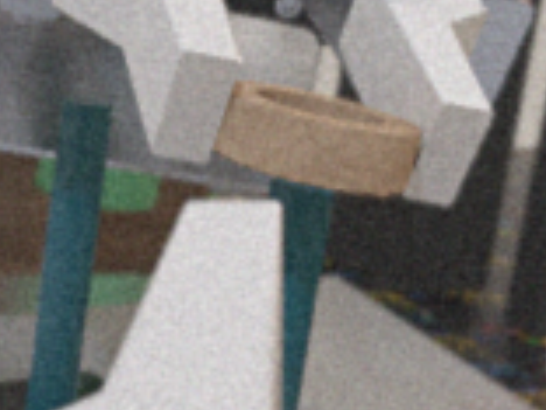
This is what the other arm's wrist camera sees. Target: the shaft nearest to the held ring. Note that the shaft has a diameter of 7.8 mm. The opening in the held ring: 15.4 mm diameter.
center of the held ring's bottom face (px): x=306, y=164
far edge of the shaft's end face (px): x=303, y=179
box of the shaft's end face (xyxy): [269, 177, 334, 193]
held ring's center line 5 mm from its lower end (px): x=315, y=122
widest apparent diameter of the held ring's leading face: 208 px
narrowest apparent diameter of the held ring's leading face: 37 px
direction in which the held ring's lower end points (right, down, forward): [-0.23, 0.96, 0.17]
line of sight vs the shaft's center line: 78.6°
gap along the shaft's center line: 3 mm
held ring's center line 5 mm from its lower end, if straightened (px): x=312, y=122
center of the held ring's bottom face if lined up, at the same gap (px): x=306, y=161
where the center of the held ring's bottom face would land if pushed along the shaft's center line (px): x=302, y=188
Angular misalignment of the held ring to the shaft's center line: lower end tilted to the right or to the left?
left
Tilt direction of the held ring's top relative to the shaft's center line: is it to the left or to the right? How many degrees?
4.4° right
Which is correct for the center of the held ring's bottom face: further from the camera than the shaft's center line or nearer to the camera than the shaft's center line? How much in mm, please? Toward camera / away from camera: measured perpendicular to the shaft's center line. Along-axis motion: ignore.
2 mm nearer
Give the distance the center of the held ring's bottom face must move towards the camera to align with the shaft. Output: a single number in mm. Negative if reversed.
-2
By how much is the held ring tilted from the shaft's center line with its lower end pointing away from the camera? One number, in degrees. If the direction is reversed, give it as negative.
0.0
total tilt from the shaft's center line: 4.4°
